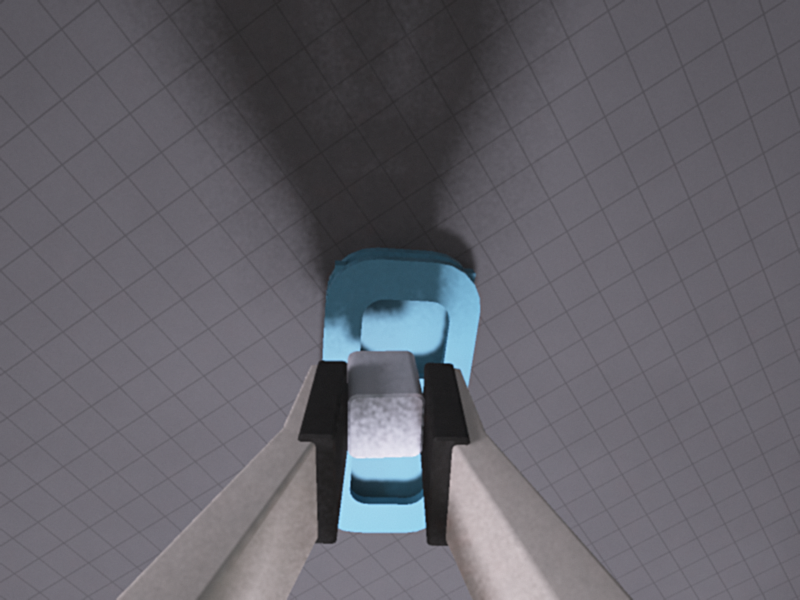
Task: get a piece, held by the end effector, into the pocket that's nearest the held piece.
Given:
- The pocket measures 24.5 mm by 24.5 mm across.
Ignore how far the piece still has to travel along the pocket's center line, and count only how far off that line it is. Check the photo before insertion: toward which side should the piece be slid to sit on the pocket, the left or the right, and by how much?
The right, 7.9 mm

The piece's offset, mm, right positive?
-7.9 mm

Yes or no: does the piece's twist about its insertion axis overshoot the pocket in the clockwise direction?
No

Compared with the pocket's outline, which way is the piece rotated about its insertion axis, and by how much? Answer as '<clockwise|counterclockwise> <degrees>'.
counterclockwise 4

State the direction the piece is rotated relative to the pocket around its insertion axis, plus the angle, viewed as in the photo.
counterclockwise, 4°

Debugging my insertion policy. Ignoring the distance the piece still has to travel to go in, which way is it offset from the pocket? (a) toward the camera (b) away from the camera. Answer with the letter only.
b
